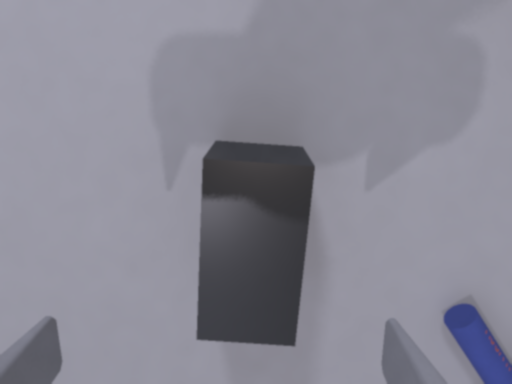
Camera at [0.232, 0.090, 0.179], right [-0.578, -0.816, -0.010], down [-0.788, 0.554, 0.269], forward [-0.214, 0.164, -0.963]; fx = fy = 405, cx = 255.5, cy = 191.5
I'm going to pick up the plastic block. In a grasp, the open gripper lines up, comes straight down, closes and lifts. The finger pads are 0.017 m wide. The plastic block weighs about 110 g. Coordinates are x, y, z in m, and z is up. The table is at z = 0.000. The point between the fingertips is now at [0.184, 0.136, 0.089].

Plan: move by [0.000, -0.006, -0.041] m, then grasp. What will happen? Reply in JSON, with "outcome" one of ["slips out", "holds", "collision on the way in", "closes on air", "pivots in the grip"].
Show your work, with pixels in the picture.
Open fingertips: [128, 260] and [365, 261]
Their height above the table: 0.048 m
Way in: clear.
Between the pads: nothing. They close 0.005 m short of it.
Answer: {"outcome": "closes on air"}

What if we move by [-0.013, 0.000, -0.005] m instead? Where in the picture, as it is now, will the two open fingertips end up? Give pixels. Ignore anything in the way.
[100, 364] and [403, 367]
